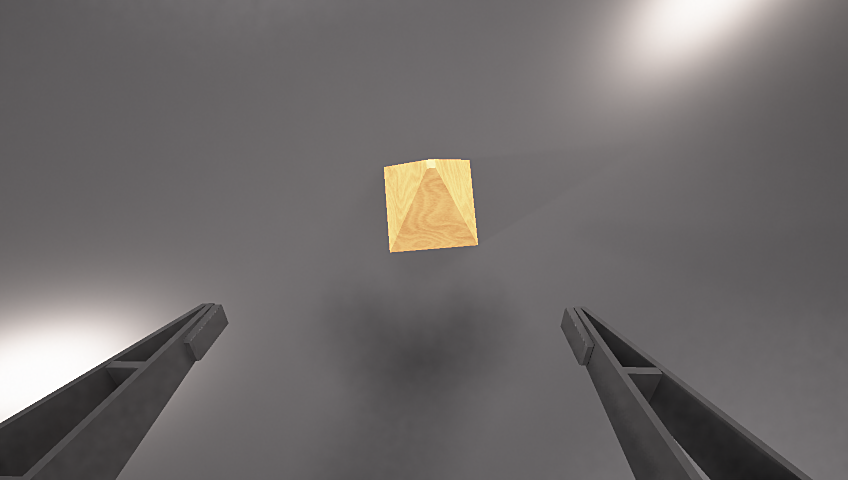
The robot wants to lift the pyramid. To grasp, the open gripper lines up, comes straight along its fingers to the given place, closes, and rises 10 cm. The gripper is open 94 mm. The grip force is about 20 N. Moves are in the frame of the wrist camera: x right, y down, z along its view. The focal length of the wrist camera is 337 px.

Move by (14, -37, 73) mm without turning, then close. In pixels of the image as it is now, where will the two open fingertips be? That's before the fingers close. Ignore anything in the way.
(340, 207) and (530, 208)

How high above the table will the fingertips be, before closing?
21 mm

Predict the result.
It's held firmly, and lifts cleanly.

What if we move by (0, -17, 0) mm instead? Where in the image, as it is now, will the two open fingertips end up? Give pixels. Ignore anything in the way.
(226, 254) and (562, 256)

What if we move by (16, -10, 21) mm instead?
(306, 270) and (583, 272)
